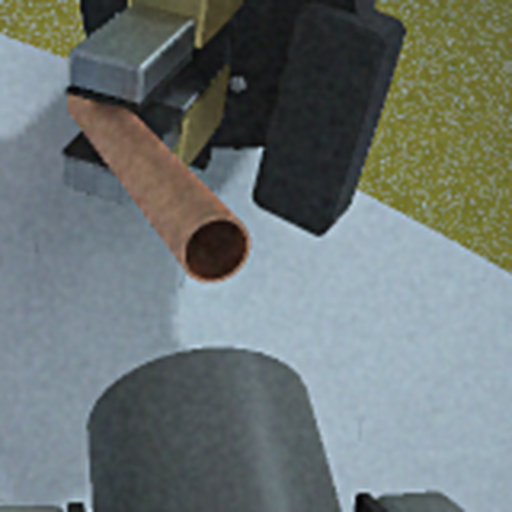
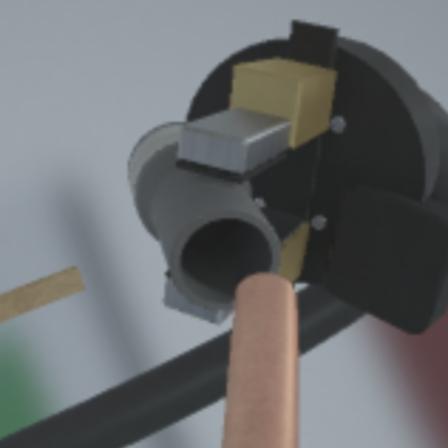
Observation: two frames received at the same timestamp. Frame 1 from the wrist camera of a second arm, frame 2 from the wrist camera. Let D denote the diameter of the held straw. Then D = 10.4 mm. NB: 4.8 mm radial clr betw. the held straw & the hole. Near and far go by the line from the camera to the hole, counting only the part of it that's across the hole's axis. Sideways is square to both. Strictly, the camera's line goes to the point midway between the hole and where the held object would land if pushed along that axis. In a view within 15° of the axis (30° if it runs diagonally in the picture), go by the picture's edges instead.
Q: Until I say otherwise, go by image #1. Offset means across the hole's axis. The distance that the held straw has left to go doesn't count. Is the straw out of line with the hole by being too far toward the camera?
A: No
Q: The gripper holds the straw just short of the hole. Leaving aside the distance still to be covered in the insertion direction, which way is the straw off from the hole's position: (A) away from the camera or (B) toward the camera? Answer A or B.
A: A
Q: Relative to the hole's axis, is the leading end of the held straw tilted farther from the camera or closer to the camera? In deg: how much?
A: Closer, 11 deg
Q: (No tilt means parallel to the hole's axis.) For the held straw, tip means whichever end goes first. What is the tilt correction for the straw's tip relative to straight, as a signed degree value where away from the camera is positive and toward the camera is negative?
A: +11°
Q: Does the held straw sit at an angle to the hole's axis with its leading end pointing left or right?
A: Right
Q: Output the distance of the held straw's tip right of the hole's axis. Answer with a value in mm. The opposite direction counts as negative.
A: 6.7
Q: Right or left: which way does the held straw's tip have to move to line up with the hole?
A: Left
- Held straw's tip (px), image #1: (216, 250)
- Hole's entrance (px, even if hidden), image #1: (198, 421)
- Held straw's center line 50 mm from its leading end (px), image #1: (122, 140)
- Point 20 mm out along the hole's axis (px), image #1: (174, 294)
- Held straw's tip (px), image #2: (265, 299)
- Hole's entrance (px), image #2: (226, 261)
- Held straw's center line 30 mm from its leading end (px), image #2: (261, 429)
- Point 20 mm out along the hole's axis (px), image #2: (249, 308)
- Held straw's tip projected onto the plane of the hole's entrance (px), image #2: (227, 229)
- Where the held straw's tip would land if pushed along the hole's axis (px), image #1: (261, 424)
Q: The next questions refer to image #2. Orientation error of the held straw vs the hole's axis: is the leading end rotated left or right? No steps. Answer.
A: Right
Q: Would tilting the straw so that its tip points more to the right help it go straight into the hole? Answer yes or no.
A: no
